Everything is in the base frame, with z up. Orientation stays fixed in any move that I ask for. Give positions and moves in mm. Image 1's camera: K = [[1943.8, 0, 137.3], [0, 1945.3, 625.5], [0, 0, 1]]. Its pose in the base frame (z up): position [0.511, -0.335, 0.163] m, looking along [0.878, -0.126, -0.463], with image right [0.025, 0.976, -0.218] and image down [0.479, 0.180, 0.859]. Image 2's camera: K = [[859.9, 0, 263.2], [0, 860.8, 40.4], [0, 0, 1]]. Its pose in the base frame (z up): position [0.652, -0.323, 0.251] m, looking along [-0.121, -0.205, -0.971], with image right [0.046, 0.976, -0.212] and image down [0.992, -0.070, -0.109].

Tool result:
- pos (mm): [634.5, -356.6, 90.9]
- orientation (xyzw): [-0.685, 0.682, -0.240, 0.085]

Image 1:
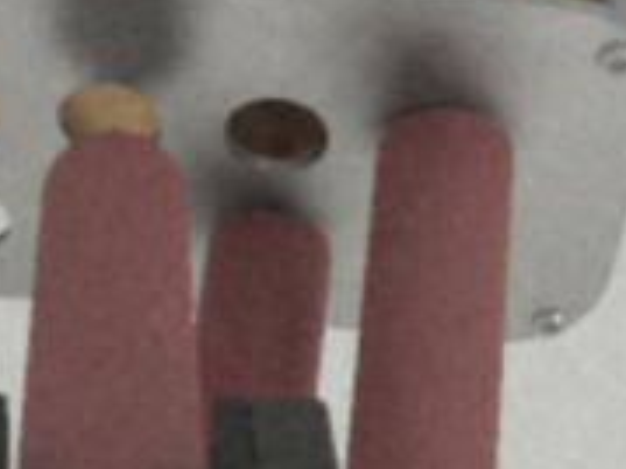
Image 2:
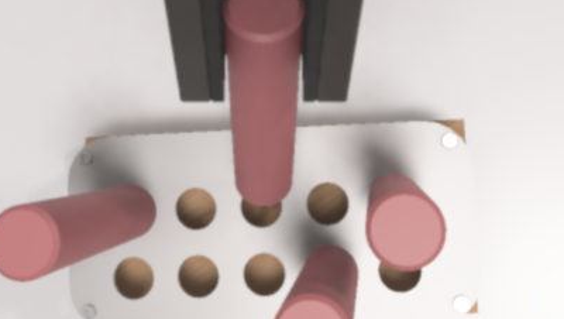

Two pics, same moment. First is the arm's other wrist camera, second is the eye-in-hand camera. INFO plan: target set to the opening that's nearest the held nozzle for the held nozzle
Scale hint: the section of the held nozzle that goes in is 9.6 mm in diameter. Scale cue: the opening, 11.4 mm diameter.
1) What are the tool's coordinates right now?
[634.5, -356.6, 90.9]
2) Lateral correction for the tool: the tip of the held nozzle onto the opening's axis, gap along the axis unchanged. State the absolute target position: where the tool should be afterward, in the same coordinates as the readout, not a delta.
[634.6, -357.5, 91.0]
